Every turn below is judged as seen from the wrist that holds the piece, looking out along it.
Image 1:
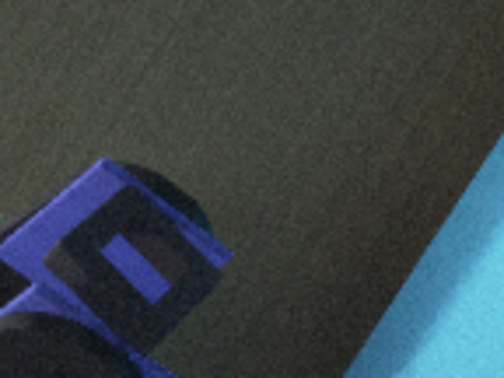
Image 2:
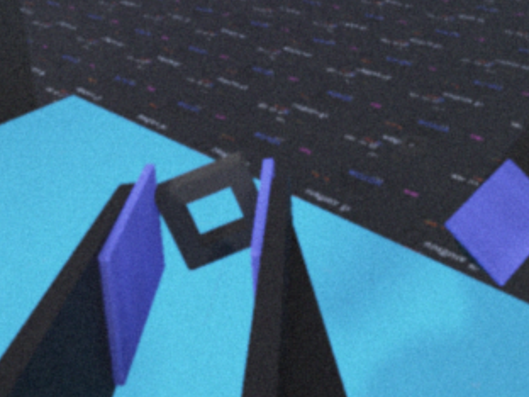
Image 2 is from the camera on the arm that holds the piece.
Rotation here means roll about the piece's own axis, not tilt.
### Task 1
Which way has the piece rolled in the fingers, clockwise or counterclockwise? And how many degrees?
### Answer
Counterclockwise, 17 degrees

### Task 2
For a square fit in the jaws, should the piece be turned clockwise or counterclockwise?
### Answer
Clockwise
